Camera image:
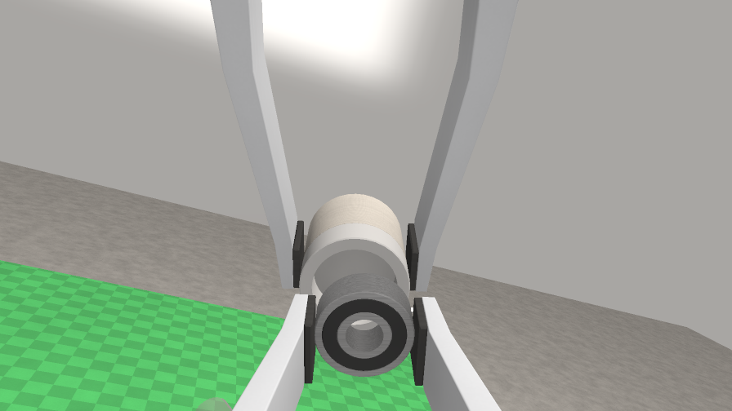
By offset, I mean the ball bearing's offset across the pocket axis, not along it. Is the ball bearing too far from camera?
No

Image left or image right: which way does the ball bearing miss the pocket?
Image right

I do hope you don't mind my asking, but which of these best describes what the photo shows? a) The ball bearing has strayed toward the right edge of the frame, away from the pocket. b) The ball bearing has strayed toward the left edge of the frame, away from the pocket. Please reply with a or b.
a

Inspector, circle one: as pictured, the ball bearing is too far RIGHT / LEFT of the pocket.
Right
